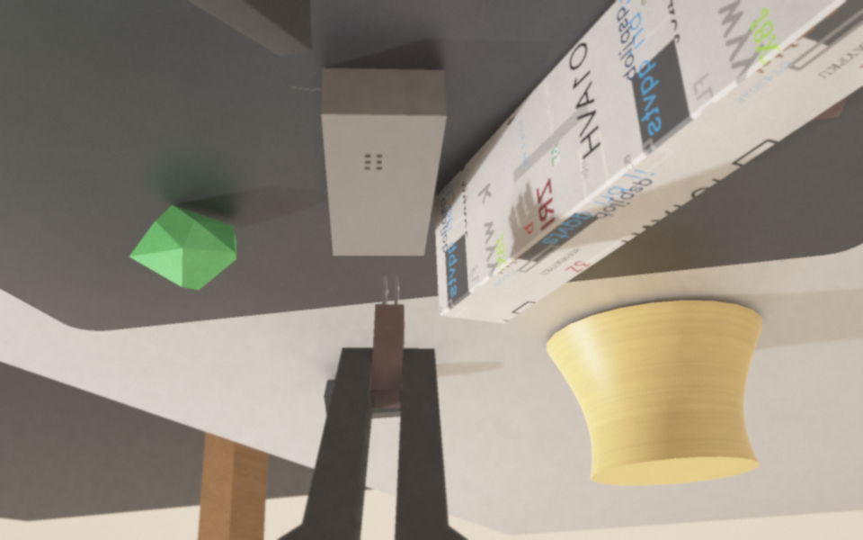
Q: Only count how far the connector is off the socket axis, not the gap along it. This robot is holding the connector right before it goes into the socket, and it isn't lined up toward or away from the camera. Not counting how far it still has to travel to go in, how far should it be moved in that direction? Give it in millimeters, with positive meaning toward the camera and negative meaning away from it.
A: +9.2 mm
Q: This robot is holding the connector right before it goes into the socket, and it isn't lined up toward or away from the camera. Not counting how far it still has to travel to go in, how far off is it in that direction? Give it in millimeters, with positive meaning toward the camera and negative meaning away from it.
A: -9.2 mm
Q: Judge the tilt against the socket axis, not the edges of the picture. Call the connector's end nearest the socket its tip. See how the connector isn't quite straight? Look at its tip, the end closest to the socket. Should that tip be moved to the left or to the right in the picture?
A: Left
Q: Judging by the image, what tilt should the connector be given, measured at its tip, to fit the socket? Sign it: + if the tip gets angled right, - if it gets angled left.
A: -3.0°
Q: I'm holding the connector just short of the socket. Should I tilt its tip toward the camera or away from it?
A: Toward the camera.
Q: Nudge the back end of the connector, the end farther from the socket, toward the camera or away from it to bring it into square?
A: Away from it
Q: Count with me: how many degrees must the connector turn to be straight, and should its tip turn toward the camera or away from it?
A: 8.4 degrees, toward the camera.
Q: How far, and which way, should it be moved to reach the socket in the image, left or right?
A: 3.5 mm left
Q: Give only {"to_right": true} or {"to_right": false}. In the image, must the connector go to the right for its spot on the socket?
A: {"to_right": false}
